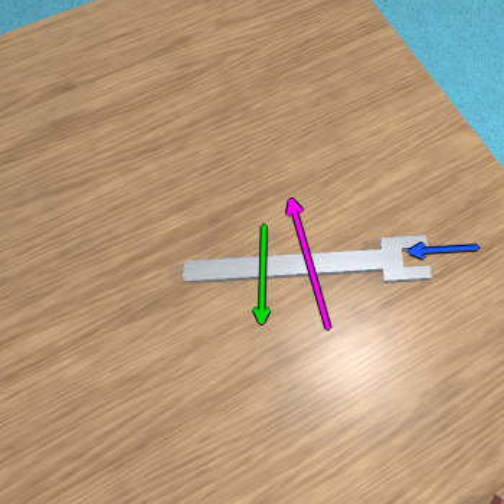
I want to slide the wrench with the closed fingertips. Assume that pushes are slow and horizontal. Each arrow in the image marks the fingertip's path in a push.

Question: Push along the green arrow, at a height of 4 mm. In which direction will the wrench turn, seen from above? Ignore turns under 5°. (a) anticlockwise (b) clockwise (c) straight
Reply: a
